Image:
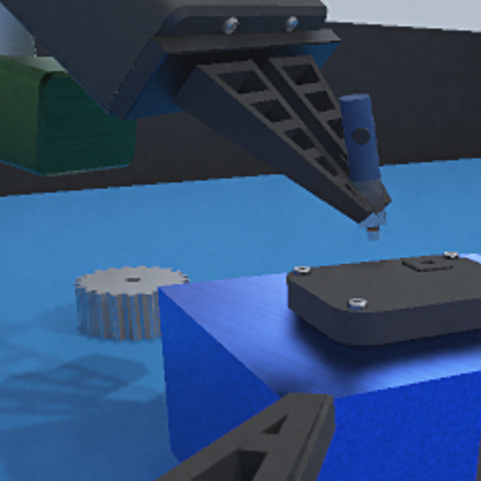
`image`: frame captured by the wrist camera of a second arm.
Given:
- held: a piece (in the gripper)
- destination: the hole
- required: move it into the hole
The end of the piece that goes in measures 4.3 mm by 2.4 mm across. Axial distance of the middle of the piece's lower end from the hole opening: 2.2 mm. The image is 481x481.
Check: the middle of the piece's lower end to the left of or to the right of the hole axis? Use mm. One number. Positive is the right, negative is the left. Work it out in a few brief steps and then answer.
Tip at (374, 239), hole at (427, 262)
Gap along the axis ≈ 2.2 mm
Pushed straight in, it lands at (374, 246)
Its miss has a component of 53.5 px to the left
Scale that way ≈ 3.25 px/mm
Offset = 53.5 / 3.25 = 16.5 mm
So: -16.5
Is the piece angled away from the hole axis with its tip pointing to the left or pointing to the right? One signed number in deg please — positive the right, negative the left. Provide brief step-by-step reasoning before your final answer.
Tip at (374, 239)
30 mm back along its center line: (361, 144)
If it were straight, that would be at (376, 142)
The difference has a component of 14.7 px to the left
At about 3.35 px/mm, that's 14.7 / 3.35 = 4.4 mm
Its top leans asin(4.4 / 30) = 8° that way, so its tip points to the right
So: 8
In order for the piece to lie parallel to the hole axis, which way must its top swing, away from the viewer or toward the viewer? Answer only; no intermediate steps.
away
